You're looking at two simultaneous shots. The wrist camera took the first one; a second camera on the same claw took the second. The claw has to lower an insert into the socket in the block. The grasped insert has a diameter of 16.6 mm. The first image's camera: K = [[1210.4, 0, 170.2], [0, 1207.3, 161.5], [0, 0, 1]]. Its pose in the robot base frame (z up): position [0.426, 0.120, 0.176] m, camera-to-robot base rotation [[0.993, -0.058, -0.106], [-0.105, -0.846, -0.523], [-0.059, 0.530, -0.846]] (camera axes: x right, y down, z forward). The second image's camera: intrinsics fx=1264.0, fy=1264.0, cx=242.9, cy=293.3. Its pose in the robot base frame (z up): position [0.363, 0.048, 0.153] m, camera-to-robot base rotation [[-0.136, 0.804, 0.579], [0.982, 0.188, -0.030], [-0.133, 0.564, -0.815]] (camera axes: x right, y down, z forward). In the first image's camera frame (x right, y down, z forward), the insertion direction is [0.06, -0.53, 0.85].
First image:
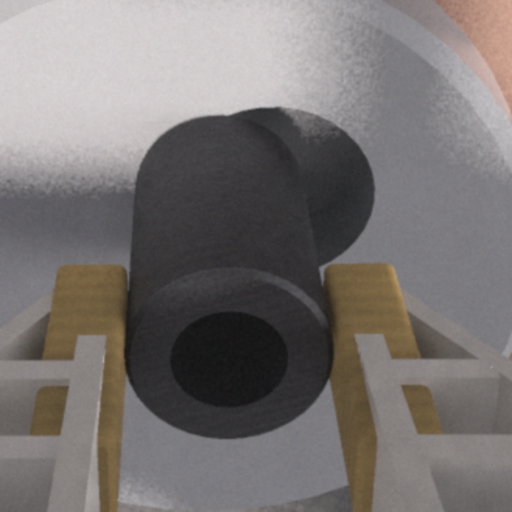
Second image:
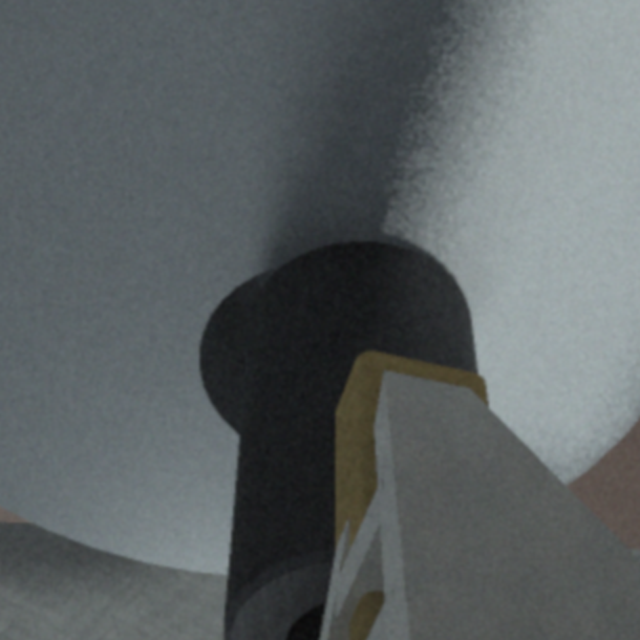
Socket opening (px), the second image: [328, 371]
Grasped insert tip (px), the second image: [359, 330]
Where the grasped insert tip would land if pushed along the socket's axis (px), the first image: [219, 185]
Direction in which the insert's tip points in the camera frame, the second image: [0.06, -0.63, 0.78]
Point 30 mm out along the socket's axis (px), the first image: [276, 405]
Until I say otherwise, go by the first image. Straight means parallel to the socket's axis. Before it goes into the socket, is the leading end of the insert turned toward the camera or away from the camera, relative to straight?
away
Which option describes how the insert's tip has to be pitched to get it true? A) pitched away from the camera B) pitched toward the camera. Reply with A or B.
B
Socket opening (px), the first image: [271, 195]
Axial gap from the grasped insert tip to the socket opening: 1.0 mm
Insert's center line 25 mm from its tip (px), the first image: [227, 337]
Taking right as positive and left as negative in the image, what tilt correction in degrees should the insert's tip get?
3°
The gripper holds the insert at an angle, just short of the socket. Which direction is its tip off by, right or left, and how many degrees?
Left, 3 degrees
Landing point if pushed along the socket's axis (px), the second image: [360, 322]
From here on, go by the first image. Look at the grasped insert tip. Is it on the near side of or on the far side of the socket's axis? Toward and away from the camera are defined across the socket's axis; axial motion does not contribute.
Near side
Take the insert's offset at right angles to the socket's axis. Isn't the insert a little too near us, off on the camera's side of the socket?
Yes
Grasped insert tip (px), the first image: [218, 191]
